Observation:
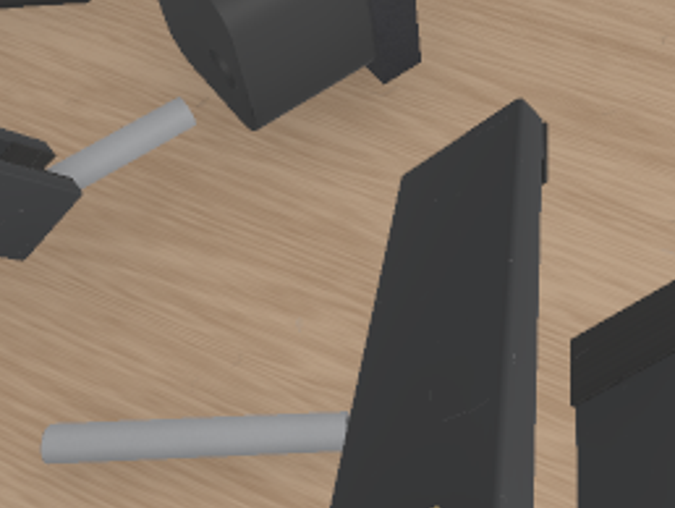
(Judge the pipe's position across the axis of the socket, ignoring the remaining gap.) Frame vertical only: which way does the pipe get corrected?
Toward the top
